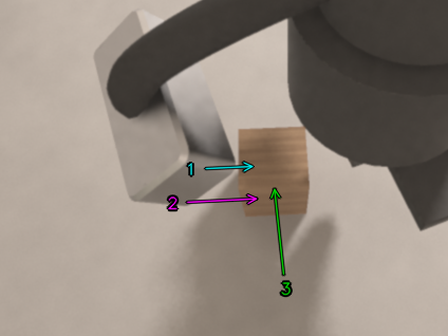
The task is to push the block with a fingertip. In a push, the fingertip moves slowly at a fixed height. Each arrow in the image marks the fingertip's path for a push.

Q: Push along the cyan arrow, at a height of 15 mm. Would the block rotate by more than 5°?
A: Yes
